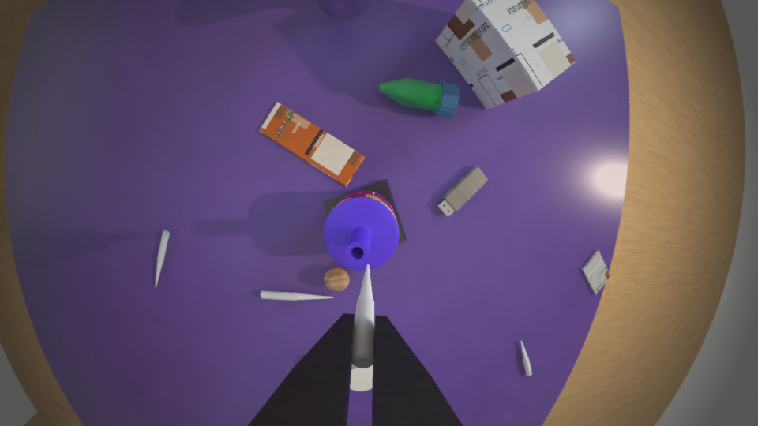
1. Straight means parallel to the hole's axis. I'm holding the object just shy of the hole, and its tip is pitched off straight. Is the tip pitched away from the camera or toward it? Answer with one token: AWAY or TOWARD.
TOWARD
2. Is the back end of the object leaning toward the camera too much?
No
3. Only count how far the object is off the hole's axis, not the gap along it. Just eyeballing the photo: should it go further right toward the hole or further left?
It should go further left.
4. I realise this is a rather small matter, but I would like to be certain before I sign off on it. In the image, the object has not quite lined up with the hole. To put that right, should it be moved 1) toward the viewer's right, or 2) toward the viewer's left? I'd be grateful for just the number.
2
